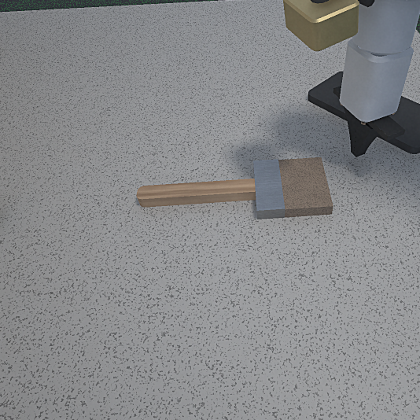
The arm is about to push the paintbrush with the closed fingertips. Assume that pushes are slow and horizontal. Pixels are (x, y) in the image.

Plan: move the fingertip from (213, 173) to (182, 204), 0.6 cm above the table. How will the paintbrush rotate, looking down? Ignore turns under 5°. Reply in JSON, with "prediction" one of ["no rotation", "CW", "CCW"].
{"prediction": "CCW"}
